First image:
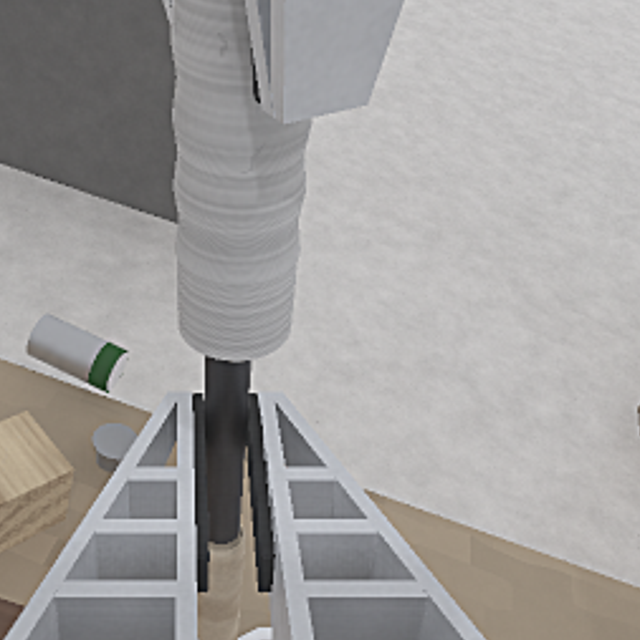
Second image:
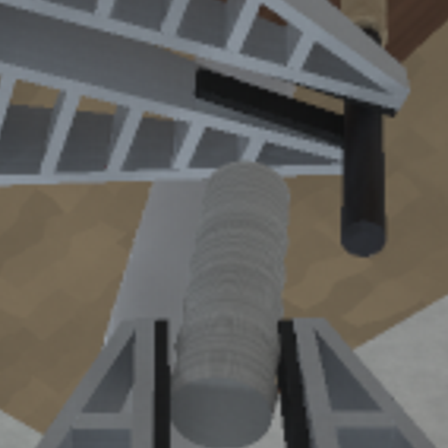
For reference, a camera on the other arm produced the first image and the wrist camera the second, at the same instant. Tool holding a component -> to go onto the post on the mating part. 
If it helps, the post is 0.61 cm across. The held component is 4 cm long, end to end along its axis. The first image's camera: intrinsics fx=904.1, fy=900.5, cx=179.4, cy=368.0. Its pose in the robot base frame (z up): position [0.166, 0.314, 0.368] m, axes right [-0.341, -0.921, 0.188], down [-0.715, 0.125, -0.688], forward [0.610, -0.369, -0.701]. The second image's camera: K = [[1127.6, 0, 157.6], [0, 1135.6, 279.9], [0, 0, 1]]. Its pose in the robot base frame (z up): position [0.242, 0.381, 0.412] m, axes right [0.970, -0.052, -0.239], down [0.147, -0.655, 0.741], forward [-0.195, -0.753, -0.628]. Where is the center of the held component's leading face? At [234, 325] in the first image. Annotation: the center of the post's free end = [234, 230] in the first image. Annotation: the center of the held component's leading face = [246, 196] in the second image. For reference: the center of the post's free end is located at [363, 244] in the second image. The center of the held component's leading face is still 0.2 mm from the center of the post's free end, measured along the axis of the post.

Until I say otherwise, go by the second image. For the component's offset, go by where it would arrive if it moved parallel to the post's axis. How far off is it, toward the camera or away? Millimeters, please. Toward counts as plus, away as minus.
+7.0 mm
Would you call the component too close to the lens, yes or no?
Yes
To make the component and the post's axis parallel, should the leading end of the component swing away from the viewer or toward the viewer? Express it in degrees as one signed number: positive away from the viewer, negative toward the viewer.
0
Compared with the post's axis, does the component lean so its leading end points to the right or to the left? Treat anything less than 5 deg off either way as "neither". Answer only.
neither
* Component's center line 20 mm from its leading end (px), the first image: [240, 147]
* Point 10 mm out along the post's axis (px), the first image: [238, 152]
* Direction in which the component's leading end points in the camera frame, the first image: [0.01, 0.74, 0.68]
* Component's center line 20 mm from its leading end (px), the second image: [234, 293]
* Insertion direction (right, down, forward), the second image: [0.14, -0.64, 0.76]
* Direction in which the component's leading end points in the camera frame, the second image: [0.13, -0.63, 0.77]
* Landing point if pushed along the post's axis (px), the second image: [246, 195]
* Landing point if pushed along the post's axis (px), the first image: [234, 327]
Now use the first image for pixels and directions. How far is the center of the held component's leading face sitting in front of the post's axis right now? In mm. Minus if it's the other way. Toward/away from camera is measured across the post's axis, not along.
17.3
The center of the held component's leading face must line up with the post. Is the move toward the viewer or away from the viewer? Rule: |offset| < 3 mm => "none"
Away
